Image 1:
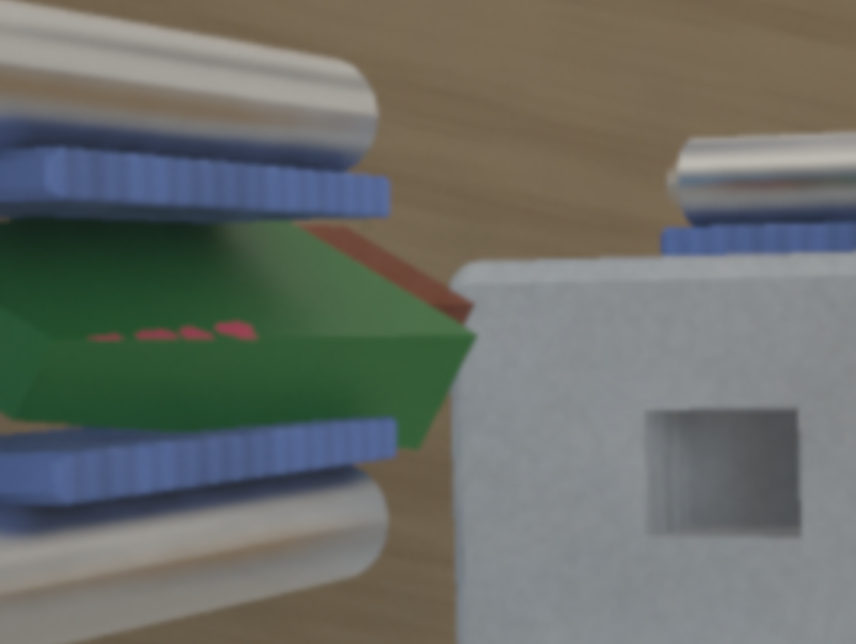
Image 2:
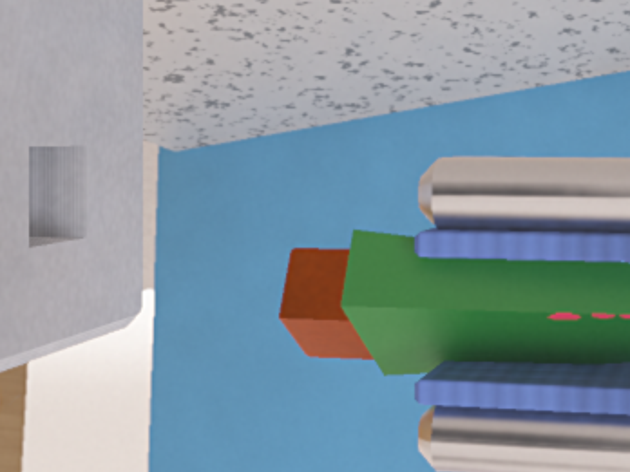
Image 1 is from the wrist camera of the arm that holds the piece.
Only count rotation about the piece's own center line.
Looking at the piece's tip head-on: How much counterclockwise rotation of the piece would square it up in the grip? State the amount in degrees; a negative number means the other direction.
-30.3
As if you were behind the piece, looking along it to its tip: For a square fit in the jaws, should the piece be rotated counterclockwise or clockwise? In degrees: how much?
counterclockwise, 30.3°
